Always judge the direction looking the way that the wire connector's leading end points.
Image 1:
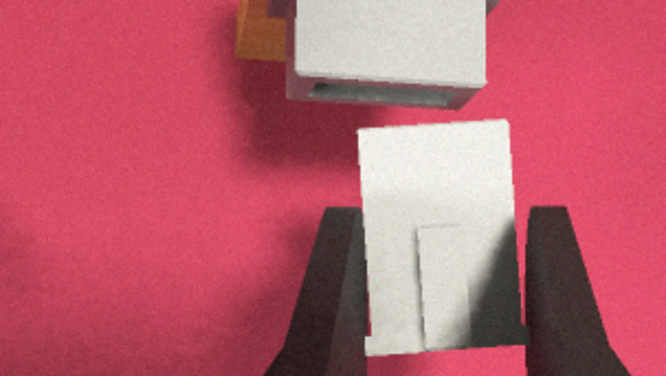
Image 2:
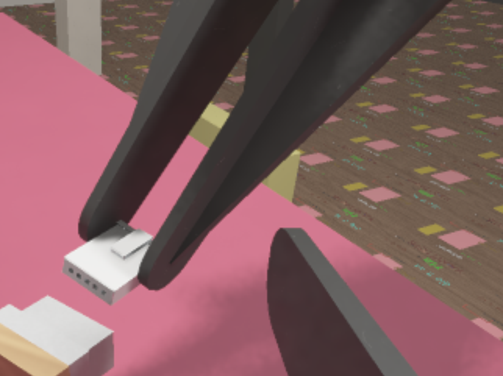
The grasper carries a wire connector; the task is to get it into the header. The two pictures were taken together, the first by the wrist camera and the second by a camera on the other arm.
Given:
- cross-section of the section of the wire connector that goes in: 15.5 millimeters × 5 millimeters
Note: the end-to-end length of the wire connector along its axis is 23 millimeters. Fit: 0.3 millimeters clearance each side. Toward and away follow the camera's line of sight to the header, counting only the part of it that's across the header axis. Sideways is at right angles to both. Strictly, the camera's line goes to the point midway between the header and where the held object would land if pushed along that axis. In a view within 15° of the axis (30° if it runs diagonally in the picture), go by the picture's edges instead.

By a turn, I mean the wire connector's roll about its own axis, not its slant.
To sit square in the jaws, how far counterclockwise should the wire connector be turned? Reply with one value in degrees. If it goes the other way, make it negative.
1
